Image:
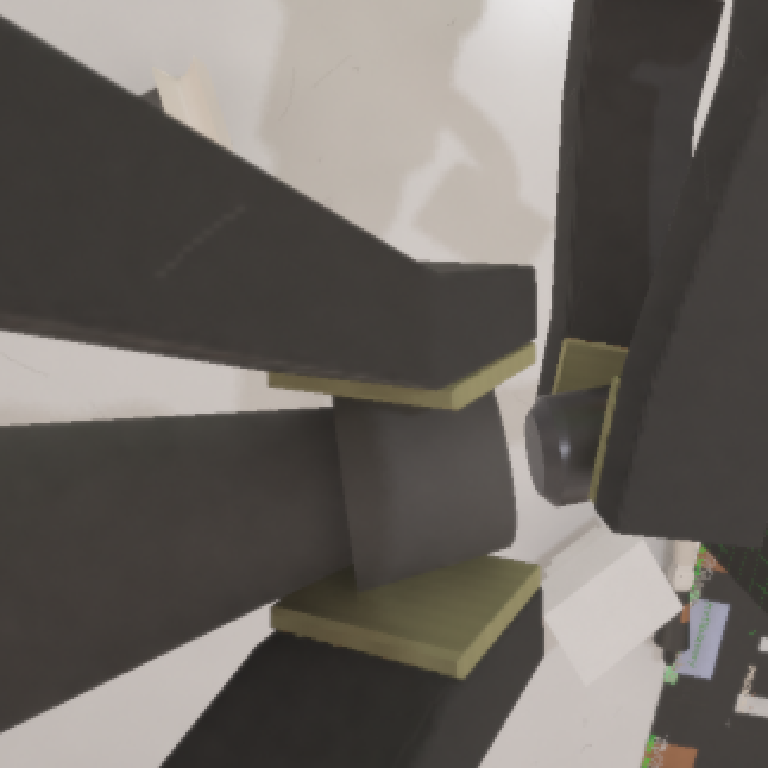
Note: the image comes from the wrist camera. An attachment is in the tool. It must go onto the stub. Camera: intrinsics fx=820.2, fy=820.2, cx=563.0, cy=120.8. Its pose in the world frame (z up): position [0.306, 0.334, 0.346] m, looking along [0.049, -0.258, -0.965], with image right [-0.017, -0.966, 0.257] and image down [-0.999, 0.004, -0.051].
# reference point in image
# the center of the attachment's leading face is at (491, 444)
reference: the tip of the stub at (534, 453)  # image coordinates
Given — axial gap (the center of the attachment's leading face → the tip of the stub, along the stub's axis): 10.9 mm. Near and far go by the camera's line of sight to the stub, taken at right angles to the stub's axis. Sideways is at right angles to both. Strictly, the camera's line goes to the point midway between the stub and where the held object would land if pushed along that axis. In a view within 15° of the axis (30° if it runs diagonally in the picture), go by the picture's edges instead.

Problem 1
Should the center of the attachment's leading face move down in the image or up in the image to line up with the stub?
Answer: down
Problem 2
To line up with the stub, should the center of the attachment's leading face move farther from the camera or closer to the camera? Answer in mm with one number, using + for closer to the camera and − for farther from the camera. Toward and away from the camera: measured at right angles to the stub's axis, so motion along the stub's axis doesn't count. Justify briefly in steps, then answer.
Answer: Leading end at (491, 444), stub at (534, 453)
Gap along the axis ≈ 10.9 mm
Pushed straight on, it lands at (590, 426)
Its miss has a component of 58.7 px closer to the camera
Scale that way ≈ 1.91 px/mm
Offset = 58.7 / 1.91 = 30.7 mm
=> -30.7
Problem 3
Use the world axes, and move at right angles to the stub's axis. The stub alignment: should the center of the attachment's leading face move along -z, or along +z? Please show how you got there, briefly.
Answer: Move down in the image ≈ 1.9 mm, along [-0.94, -0.07, 0.34]
Move farther from the camera ≈ 30.8 mm, along [-0.34, 0.00, -0.94]
z: 1.9 × 0.34 + 30.8 × -0.94 = -28.3 mm
=> -z
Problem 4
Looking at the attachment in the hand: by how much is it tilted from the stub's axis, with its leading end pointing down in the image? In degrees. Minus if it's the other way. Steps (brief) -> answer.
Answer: Leading end at (491, 444)
30 mm back along its center line: (177, 525)
If it were straight, that would be at (176, 500)
The difference has a component of 24.6 px down in the image
At about 11.69 px/mm, that's 24.6 / 11.69 = 2.1 mm
Its rear end leans asin(2.1 / 30) = 4° that way, so its leading end points up in the image
=> -4
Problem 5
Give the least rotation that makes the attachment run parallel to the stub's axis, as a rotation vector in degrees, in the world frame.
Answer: [-1, 0, -4]
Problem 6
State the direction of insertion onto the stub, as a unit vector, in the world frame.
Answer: [0.06, -1.00, -0.03]
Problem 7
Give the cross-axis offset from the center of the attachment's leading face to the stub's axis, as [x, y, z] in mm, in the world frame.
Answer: [-12.3, -0.1, -28.3]
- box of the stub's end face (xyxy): [524, 412, 544, 494]
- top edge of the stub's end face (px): (528, 412)
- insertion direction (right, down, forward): [0.96, -0.06, 0.28]
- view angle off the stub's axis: 78°
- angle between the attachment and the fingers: 50°
